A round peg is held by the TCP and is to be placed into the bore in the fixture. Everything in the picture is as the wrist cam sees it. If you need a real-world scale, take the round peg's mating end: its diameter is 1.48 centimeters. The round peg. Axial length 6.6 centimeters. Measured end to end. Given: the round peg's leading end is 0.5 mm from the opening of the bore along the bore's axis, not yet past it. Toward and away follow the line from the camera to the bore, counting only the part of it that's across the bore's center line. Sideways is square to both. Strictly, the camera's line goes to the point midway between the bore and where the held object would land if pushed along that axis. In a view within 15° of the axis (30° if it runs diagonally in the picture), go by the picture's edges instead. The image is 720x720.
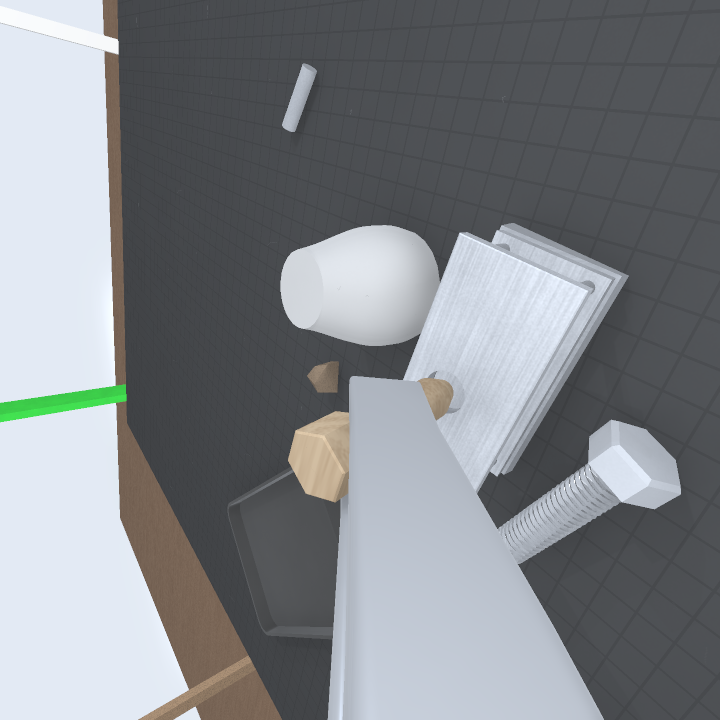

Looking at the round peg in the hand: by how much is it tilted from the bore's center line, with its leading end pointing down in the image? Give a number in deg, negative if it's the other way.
0

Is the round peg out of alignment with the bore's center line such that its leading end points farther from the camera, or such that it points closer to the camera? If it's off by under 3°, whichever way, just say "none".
none
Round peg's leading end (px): x=442, y=391
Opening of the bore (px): x=444, y=392
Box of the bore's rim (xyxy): [424, 370, 464, 413]
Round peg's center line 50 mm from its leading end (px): x=354, y=442
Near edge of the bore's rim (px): x=460, y=382
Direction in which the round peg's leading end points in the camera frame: [0.63, -0.24, 0.74]
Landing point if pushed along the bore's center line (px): x=443, y=390
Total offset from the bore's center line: 0.6 mm
